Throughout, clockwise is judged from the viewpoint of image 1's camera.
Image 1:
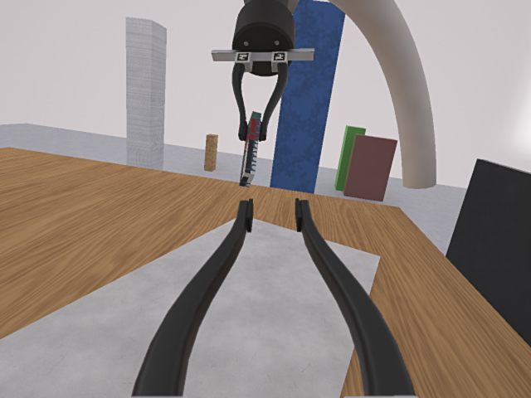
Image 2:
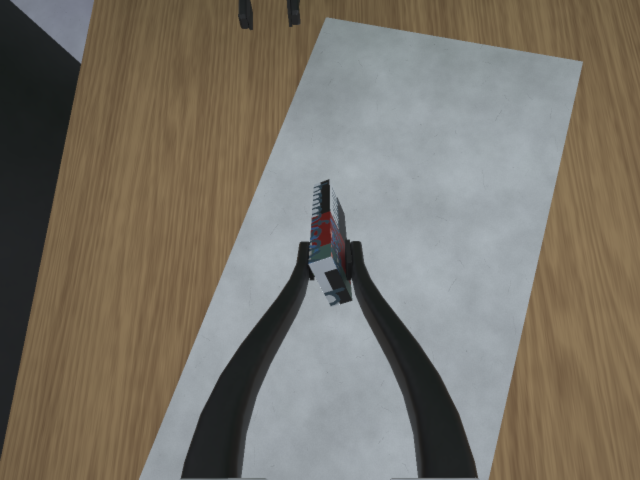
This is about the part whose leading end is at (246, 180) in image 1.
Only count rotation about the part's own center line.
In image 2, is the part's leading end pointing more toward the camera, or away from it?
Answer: Away
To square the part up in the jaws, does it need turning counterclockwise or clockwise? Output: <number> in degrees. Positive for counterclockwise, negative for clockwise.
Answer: 21
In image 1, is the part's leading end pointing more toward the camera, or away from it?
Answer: Toward
